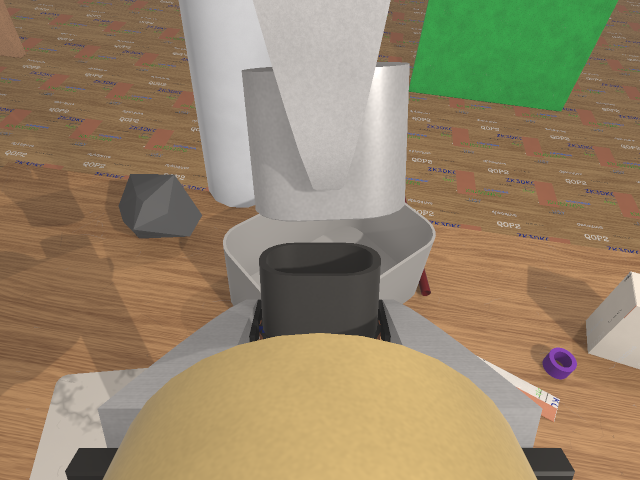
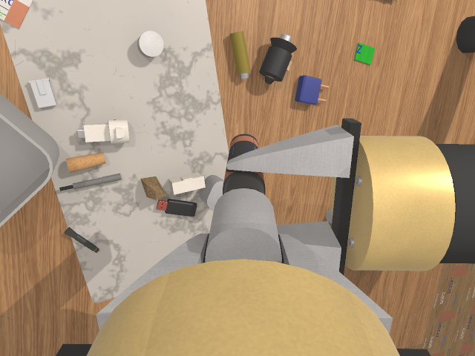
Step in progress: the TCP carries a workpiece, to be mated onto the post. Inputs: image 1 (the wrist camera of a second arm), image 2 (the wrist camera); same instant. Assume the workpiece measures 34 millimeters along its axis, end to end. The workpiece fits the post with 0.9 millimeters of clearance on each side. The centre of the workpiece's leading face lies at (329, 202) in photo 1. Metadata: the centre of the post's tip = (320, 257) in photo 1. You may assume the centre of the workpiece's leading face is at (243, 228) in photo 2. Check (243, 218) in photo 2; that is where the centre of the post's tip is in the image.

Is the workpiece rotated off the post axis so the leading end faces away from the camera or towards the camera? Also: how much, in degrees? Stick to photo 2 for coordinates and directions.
2° towards
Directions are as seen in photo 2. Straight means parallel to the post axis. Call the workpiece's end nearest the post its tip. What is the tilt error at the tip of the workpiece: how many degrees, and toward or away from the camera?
2° toward the camera
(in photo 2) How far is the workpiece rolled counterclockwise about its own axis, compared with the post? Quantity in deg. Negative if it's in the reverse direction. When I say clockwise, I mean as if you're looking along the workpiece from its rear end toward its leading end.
0
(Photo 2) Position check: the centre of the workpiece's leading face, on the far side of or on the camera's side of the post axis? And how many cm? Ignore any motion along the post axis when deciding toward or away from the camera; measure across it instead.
0.3 cm to the camera's side
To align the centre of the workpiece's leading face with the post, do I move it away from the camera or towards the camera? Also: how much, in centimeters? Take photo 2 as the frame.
0.3 cm away
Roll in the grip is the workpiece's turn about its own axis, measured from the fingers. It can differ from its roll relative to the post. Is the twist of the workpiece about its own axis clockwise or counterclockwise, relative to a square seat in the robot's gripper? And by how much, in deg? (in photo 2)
0°
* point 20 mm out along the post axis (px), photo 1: (320, 188)
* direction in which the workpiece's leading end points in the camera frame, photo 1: [0.04, 0.92, 0.40]
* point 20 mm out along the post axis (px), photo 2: (243, 238)
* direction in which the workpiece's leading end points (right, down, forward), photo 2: [0.02, -0.36, 0.93]
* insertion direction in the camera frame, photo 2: [0.02, -0.32, 0.95]
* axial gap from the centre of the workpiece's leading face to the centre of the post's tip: 1.6 cm
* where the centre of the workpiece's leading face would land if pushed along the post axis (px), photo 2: (243, 213)
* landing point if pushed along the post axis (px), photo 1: (329, 257)
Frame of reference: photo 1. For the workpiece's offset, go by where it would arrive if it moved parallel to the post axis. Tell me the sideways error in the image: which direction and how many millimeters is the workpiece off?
Right, 3 mm
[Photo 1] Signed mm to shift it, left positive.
3 mm
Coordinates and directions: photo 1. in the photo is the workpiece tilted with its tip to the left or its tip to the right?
right
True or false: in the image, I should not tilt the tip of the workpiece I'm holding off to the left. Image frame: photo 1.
False
